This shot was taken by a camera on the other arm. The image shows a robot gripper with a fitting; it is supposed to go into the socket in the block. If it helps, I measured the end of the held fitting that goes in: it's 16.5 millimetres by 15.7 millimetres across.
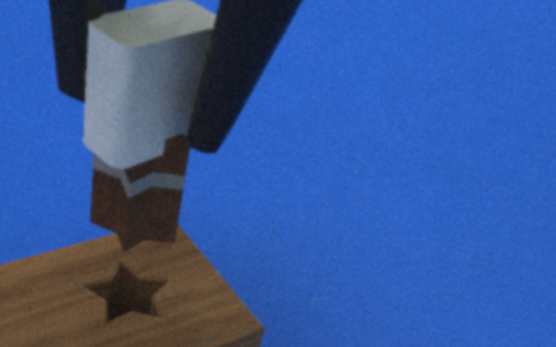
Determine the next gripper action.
Twist the fitting 11 degrees clockwise, as seen from its tail end. Then push it straight in.
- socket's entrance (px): (128, 292)
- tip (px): (135, 225)
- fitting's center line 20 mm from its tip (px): (145, 136)
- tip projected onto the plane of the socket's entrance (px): (128, 292)
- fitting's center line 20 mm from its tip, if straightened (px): (145, 136)
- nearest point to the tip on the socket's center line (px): (135, 225)
